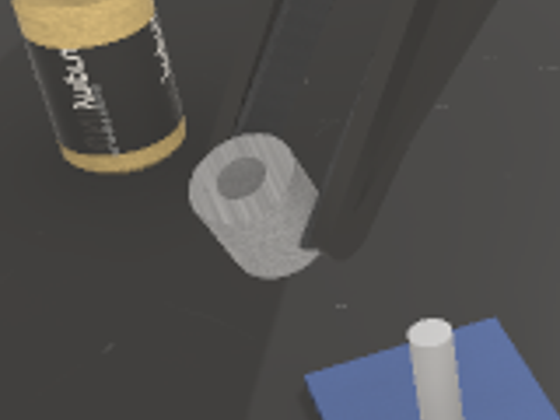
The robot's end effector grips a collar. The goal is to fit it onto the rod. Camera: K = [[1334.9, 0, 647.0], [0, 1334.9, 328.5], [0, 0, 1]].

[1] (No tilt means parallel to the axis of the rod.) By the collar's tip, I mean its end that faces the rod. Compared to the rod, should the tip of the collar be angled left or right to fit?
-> Left.
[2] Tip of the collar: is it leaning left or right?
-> Right.
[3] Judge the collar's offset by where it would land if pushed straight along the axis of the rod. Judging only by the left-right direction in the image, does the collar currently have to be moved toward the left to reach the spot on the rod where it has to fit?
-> No
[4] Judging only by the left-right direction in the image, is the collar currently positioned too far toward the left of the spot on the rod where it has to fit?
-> Yes
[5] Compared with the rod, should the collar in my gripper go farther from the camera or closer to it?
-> It should go closer to the camera.
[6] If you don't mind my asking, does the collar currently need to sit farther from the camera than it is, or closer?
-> closer
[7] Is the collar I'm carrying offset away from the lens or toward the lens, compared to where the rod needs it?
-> It's offset away from the lens.
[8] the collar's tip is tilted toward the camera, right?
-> no
